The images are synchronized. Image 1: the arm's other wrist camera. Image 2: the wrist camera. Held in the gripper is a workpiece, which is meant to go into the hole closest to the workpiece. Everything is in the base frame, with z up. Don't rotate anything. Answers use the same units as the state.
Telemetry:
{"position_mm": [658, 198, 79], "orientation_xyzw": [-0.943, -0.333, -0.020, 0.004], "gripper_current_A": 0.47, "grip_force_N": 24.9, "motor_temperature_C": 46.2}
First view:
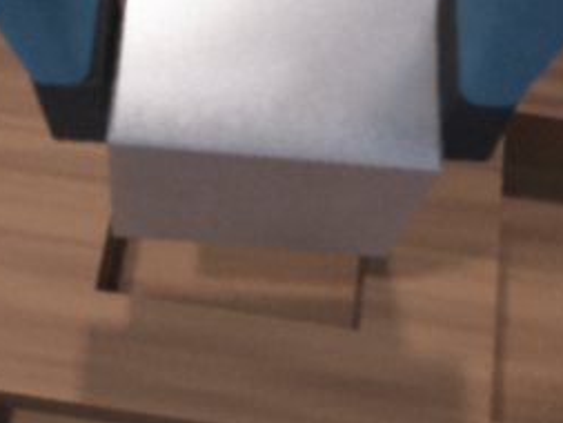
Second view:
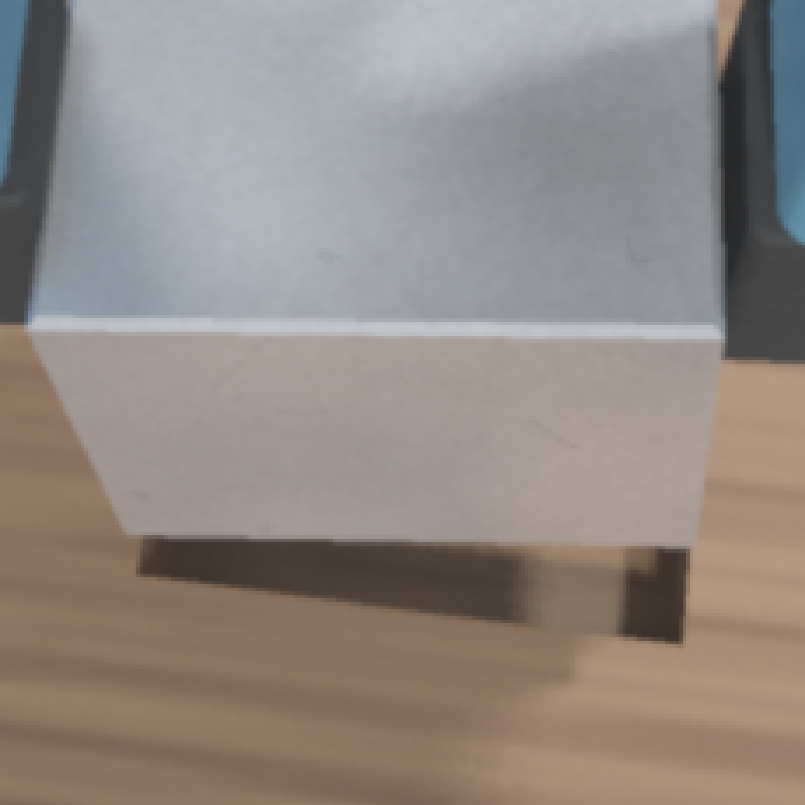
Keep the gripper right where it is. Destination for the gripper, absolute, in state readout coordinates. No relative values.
[658, 198, 79]
